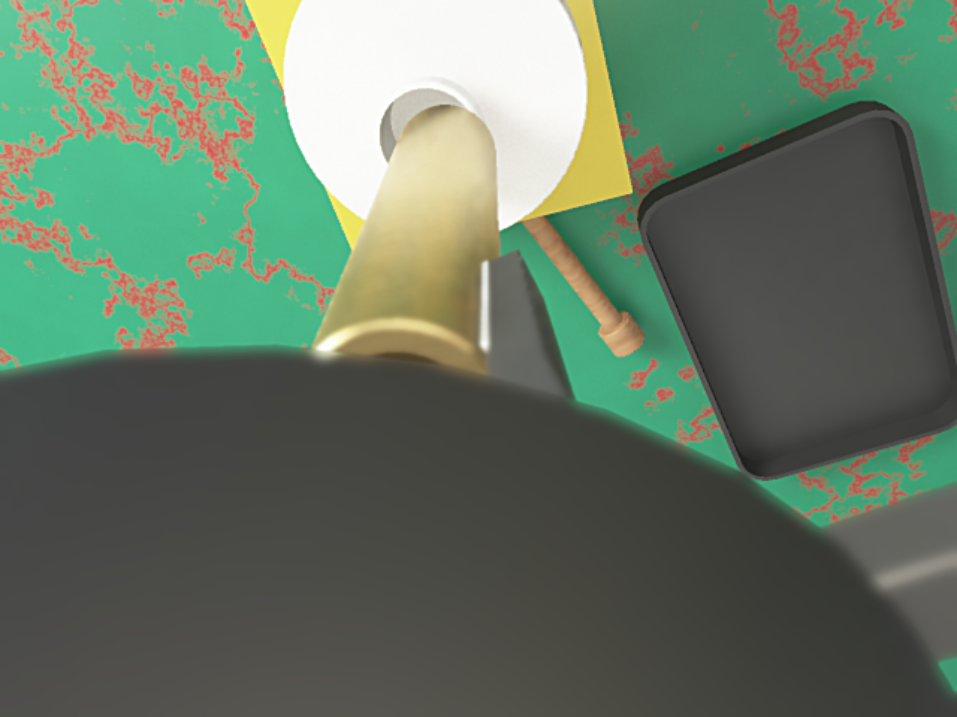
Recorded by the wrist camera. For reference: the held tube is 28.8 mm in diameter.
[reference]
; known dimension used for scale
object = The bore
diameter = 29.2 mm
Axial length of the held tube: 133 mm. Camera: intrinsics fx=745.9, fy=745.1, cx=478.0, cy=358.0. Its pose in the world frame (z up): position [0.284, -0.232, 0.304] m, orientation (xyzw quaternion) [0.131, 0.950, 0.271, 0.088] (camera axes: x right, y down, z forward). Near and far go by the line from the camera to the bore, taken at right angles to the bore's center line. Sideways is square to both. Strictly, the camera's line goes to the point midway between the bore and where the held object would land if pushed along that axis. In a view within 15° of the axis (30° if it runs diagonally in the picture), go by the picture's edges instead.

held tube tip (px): (446, 156)
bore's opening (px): (428, 140)
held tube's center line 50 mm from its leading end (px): (436, 213)
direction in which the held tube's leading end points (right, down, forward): [0.01, -0.50, 0.87]
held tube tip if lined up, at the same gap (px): (427, 141)
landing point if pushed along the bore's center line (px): (447, 154)
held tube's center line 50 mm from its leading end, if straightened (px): (418, 222)

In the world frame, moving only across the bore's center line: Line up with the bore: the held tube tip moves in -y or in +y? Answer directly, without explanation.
-y

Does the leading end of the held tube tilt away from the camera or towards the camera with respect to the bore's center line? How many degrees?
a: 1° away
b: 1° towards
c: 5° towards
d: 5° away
d

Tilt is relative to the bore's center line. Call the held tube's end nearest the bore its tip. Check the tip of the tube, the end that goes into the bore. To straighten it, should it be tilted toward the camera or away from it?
Toward the camera

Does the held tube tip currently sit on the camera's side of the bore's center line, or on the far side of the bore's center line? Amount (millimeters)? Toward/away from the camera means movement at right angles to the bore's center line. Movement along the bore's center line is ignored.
far side, 1 mm

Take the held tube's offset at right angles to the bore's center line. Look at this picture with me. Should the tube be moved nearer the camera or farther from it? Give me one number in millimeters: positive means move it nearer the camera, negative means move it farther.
+1 mm

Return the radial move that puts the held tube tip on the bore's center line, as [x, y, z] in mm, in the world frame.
[3.9, -5.5, 0.0]

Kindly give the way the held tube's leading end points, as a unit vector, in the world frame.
[0.10, 0.02, -1.00]

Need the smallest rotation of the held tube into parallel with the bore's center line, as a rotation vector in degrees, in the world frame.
[-1, 5, 0]
